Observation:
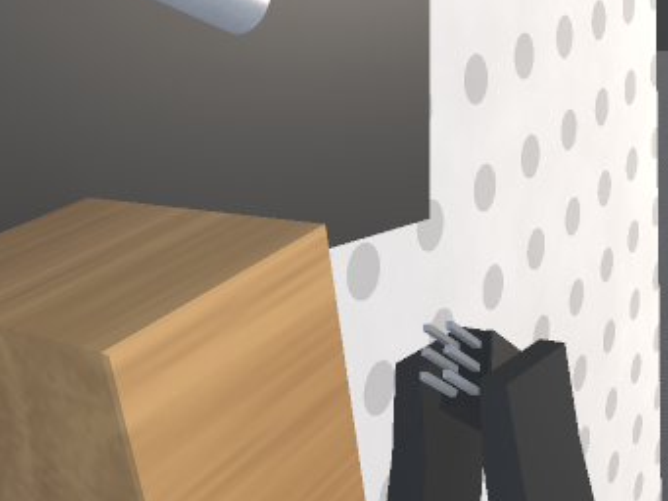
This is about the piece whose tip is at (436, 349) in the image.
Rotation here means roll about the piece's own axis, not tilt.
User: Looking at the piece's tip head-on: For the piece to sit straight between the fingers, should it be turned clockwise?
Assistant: Yes
